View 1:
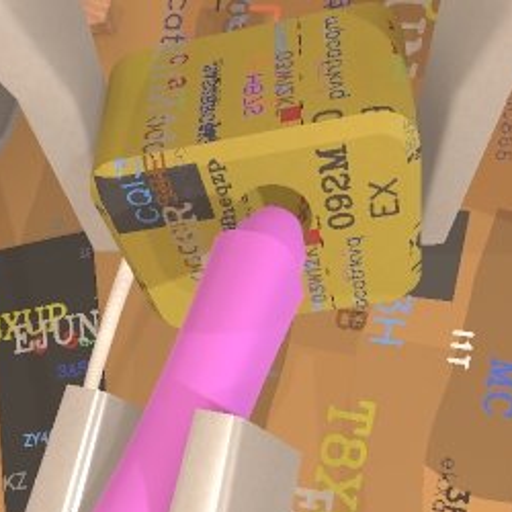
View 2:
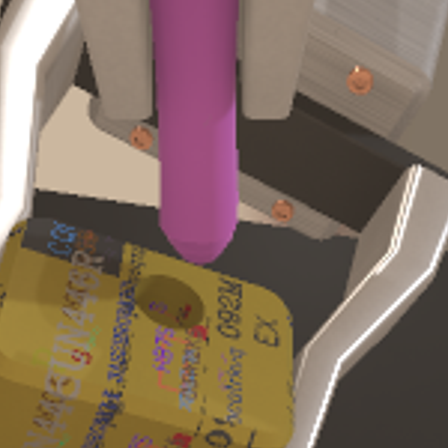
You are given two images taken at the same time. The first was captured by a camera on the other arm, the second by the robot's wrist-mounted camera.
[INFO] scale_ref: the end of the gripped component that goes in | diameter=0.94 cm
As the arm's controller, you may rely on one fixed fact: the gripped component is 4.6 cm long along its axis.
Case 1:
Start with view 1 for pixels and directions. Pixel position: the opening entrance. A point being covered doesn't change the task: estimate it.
(273, 218)

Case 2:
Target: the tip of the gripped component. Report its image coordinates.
(279, 224)

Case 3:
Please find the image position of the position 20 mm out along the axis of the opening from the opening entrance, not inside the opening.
(273, 333)

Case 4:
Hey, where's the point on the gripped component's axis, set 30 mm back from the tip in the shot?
(191, 433)

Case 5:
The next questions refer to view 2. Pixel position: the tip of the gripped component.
(199, 249)

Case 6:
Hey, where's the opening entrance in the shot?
(169, 301)

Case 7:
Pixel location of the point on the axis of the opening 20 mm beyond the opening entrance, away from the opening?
(220, 192)

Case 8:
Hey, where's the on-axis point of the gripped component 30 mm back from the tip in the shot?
(196, 52)

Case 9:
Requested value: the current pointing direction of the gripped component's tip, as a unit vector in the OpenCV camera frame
[-0.03, 0.58, 0.82]

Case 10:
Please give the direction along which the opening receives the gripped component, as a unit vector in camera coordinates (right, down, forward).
[-0.38, 0.58, 0.72]

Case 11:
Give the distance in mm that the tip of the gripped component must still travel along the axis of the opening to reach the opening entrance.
6.9 mm

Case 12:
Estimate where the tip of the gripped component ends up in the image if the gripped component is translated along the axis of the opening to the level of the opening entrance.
(183, 283)

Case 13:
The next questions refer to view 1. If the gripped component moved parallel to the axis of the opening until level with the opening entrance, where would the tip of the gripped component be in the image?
(279, 186)

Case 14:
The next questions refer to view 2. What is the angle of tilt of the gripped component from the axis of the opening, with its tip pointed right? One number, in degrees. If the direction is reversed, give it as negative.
19.1

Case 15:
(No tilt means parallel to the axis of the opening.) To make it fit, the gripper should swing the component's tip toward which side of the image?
Left

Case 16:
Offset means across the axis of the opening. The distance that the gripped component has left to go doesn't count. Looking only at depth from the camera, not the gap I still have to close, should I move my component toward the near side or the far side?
Toward the near side.

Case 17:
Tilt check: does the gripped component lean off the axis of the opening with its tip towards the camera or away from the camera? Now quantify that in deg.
Away, 8.8 degrees

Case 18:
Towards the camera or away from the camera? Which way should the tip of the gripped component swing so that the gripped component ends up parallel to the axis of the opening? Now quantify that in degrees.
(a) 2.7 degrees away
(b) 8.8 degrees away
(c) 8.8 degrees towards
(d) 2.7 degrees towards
c

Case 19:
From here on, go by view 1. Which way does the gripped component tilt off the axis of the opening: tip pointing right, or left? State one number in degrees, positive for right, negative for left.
19.2

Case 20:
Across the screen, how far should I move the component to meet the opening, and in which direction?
0.8 mm to the left

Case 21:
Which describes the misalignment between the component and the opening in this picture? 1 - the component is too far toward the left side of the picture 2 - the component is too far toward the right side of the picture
2
